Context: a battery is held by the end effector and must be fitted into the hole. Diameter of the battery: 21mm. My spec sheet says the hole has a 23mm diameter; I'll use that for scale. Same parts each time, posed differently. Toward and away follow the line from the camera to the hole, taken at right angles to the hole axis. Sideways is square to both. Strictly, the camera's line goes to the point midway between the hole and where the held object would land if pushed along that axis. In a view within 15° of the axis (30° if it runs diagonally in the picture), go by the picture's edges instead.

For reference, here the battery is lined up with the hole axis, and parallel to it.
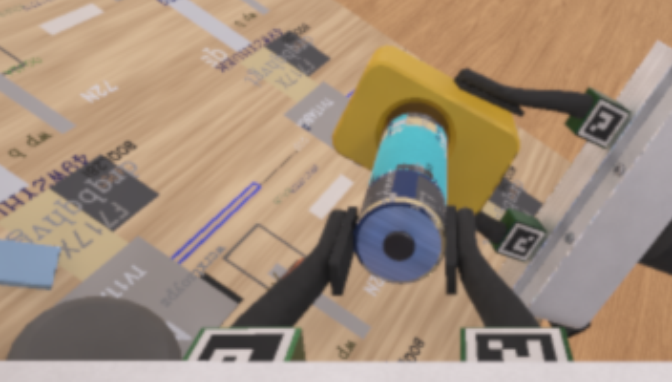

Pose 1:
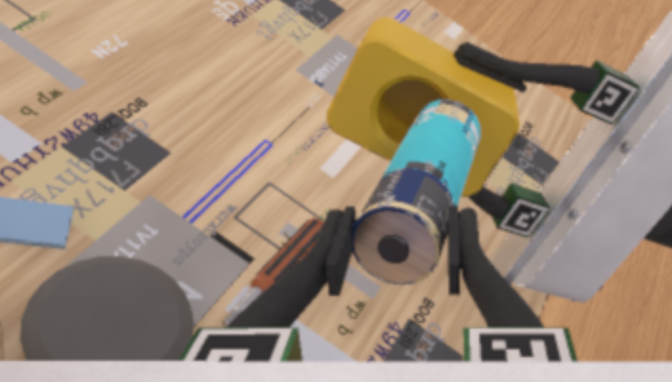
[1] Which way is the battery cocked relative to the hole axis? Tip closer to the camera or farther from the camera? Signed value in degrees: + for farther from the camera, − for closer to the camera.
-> -1

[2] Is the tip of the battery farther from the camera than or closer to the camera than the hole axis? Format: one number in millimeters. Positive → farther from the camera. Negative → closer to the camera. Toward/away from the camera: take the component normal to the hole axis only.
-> 0.6

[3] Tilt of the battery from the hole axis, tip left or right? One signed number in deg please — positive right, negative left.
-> 7

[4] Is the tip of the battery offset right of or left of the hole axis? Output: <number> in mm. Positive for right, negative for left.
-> 12.2

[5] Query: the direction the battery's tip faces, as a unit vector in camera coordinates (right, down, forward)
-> [0.21, -0.49, 0.85]

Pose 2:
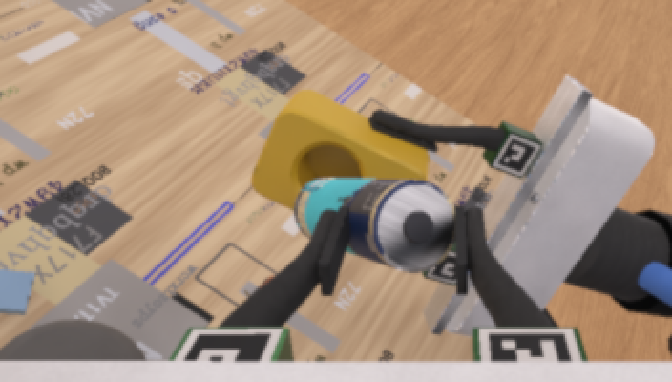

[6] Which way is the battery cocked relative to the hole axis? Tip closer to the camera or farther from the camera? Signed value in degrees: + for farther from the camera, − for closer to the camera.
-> 31

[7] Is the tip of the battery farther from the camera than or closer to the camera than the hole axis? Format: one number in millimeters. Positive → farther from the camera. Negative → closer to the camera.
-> 0.2

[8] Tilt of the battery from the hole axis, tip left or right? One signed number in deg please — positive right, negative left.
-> -16

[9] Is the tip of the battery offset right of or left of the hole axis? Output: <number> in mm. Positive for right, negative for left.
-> 3.6

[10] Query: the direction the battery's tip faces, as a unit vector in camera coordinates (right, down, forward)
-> [-0.42, -0.06, 0.91]

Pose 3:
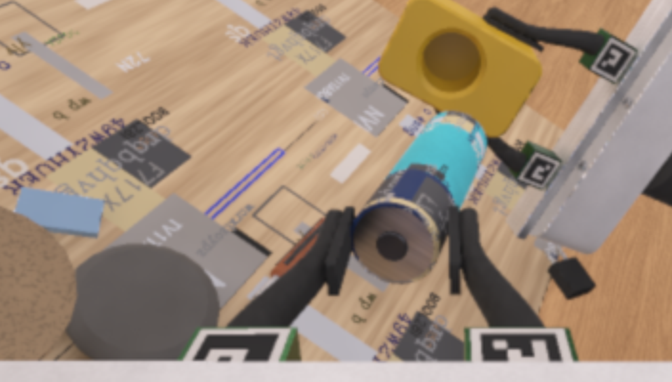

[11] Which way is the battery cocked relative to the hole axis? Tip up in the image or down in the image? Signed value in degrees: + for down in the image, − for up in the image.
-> -1

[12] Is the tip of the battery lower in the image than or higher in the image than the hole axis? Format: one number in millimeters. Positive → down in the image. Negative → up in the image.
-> 14.0

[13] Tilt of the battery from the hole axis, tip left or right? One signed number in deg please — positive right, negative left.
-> 12

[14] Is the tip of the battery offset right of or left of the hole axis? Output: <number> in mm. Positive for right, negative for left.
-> 1.2

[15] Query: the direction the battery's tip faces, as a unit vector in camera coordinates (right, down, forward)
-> [0.25, -0.43, 0.87]

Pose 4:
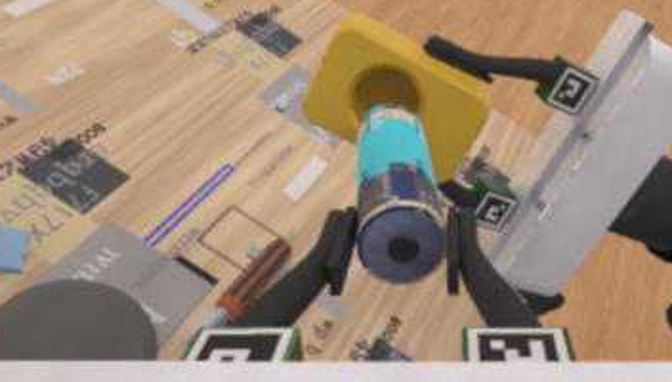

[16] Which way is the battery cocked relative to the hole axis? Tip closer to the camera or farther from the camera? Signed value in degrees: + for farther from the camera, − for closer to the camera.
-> -1

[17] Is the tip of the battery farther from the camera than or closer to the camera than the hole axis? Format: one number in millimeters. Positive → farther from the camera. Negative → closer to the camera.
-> 5.9

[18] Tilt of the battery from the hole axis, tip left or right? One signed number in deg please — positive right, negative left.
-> -5

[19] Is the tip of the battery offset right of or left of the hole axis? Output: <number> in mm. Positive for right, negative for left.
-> 3.0

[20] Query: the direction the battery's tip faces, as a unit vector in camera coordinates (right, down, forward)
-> [-0.08, -0.47, 0.88]

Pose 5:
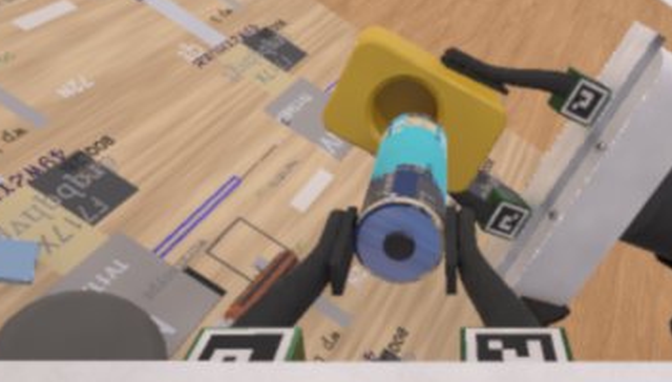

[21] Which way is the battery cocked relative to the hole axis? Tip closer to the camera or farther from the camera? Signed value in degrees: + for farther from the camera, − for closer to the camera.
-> 0

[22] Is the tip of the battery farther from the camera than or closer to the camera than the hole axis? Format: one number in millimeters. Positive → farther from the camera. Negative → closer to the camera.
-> 5.5

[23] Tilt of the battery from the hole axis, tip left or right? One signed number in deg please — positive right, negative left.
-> 2

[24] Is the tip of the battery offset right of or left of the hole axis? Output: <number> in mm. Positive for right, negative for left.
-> 3.7

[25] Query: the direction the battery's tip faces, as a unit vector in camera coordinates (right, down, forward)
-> [0.04, -0.42, 0.90]

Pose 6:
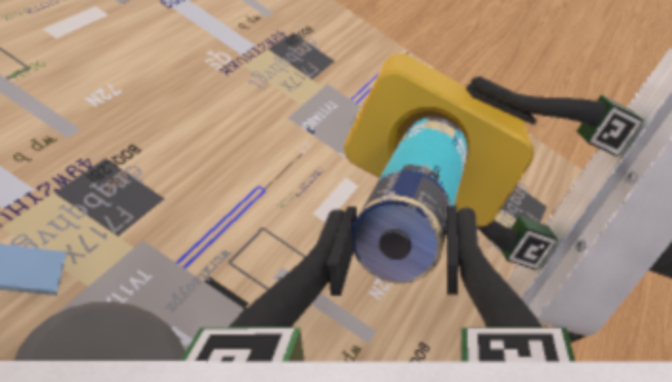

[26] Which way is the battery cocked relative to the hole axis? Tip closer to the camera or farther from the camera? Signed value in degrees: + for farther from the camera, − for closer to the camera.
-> 1

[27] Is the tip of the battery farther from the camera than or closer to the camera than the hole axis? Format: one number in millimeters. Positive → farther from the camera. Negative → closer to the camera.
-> -1.1

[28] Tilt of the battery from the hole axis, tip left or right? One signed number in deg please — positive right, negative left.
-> 6

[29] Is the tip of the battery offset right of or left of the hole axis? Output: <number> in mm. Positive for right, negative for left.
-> 2.1

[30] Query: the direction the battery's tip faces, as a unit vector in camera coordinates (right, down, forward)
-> [0.15, -0.40, 0.90]
